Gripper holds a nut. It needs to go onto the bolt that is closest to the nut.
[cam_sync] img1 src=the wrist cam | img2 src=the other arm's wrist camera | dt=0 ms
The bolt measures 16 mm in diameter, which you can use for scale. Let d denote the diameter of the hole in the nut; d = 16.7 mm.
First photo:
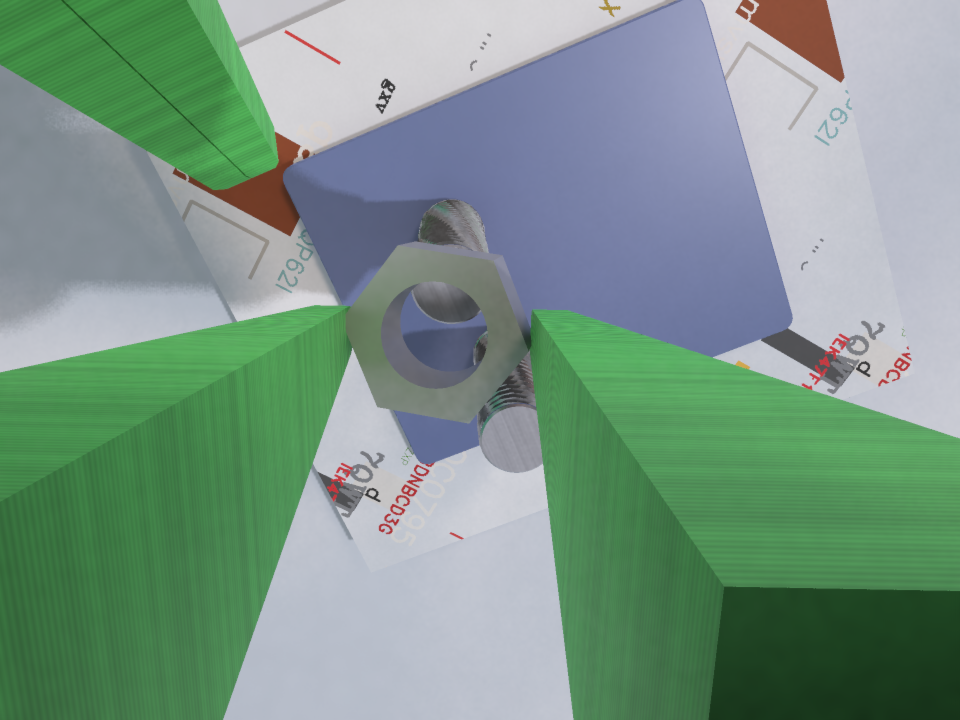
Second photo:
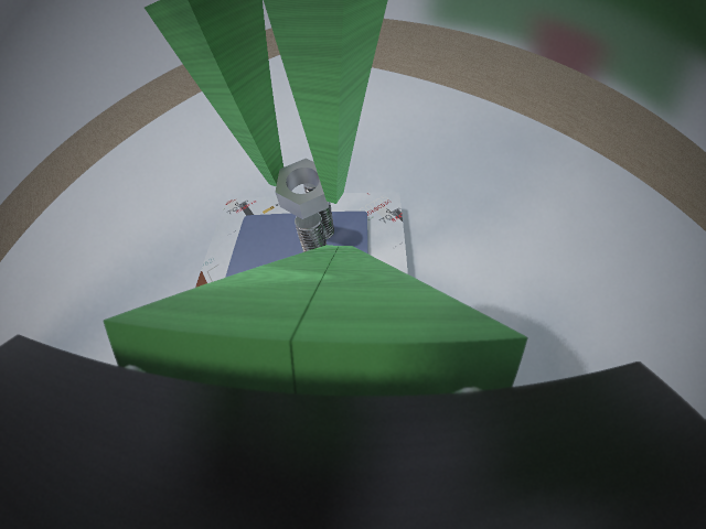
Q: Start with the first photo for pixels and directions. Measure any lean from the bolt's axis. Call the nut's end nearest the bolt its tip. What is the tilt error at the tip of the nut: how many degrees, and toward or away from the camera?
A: 9° away from the camera
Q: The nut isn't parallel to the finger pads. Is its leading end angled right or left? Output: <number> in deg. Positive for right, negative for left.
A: +7
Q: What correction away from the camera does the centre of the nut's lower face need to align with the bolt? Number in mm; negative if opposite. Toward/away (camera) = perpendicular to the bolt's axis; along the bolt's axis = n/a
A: -2.3
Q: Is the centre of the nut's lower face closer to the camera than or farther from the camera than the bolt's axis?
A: Farther
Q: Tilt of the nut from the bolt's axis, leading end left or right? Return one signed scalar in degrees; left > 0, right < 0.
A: -9
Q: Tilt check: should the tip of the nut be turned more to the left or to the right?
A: left
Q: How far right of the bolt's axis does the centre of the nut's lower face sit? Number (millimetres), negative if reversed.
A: -0.4
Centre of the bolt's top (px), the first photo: [451, 285]
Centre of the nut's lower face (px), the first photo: [448, 323]
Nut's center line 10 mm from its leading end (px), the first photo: [438, 332]
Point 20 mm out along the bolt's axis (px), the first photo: [451, 317]
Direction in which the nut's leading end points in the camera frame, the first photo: [0.13, -0.18, 0.97]
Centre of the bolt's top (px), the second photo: [307, 219]
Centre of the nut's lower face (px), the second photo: [305, 195]
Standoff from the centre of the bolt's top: 16.1 mm
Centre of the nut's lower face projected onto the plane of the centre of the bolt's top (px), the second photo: [310, 216]
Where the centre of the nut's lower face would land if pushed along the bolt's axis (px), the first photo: [449, 297]
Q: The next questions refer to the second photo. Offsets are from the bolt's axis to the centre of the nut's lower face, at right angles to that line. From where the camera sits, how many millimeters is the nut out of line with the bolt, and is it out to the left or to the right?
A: 1.8 mm, to the right
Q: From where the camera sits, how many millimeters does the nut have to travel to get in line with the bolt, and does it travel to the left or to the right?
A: 1.8 mm, to the left
